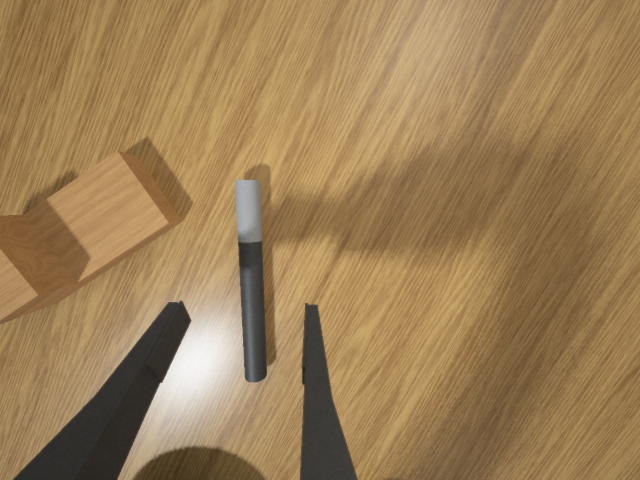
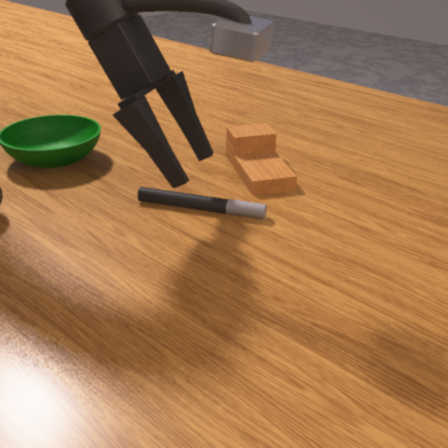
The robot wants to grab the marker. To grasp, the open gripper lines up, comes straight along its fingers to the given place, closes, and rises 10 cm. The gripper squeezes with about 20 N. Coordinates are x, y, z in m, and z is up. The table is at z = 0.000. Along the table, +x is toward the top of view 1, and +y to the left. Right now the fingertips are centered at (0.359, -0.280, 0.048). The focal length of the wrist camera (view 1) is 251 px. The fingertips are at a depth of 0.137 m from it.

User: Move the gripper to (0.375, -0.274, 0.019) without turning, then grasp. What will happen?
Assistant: It slips out as the fingers close.

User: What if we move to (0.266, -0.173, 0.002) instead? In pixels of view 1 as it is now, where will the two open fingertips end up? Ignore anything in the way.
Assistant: (85, 403) and (170, 404)

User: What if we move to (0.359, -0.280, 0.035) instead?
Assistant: (198, 301) and (306, 303)

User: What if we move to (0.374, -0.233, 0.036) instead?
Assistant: (114, 278) and (225, 280)

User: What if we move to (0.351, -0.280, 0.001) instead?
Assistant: (221, 294) and (308, 296)

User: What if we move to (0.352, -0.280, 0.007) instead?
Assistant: (217, 297) and (307, 298)

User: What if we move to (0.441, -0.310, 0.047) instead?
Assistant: (235, 155) and (361, 158)

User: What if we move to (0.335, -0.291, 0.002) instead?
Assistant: (236, 316) and (322, 318)

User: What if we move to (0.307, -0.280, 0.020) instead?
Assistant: (213, 366) and (307, 367)
